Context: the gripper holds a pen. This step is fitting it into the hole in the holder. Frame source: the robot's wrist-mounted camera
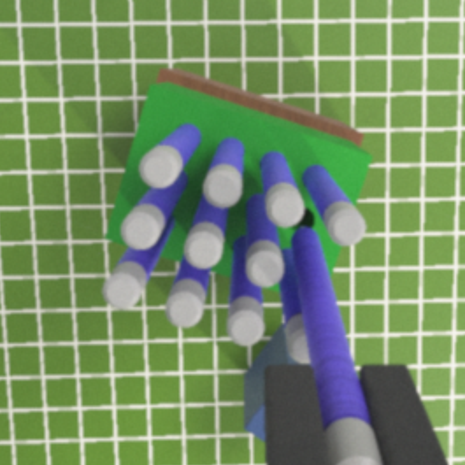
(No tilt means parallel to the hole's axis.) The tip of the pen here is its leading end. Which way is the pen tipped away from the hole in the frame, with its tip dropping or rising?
rising
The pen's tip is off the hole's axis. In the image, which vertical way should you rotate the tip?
Down
